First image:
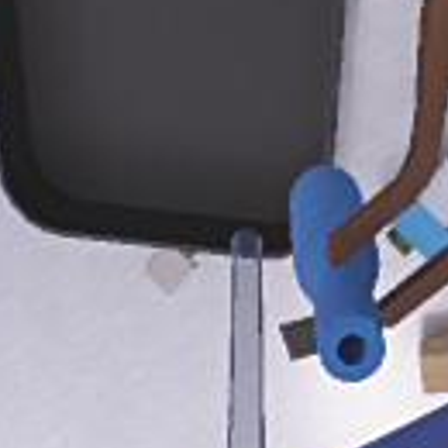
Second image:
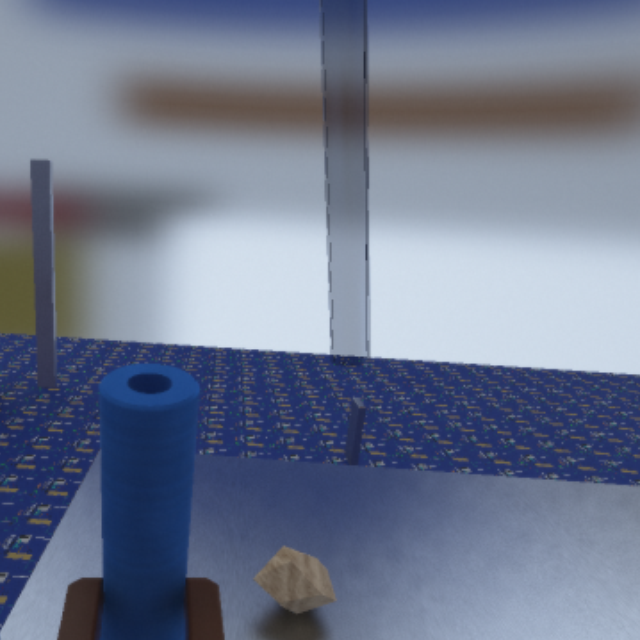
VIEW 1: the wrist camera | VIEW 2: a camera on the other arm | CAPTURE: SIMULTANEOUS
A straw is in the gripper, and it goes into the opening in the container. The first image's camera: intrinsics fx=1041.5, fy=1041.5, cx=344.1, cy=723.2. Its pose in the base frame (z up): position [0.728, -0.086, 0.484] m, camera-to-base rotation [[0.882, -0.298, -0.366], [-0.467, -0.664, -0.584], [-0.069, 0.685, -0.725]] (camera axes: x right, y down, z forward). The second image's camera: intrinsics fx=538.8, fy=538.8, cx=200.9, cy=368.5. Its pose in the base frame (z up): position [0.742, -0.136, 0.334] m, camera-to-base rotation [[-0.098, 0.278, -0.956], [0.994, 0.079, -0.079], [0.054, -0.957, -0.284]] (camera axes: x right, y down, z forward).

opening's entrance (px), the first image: (352, 350)
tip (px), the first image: (247, 243)
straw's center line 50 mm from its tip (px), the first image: (246, 431)
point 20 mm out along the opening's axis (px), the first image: (359, 394)
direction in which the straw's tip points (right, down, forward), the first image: [-0.06, -0.76, 0.64]
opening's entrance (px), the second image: (150, 383)
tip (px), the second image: (350, 360)
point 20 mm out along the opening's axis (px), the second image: (154, 203)
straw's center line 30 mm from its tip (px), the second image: (344, 84)
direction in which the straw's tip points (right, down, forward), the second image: [0.11, 0.94, 0.33]
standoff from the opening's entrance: 0.26 cm
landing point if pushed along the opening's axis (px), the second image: (346, 379)
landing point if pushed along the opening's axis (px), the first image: (247, 239)
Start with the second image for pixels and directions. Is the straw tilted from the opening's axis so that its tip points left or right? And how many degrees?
right, 11°
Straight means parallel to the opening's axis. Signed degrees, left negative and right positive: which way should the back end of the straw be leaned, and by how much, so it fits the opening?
+11°
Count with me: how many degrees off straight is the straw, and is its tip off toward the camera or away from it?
5 degrees, toward the camera.
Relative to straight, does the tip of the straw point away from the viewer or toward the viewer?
toward
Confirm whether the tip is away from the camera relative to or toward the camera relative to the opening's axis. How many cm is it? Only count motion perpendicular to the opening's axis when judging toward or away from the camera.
away, 0.70 cm
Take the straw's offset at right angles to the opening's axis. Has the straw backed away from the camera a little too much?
Yes
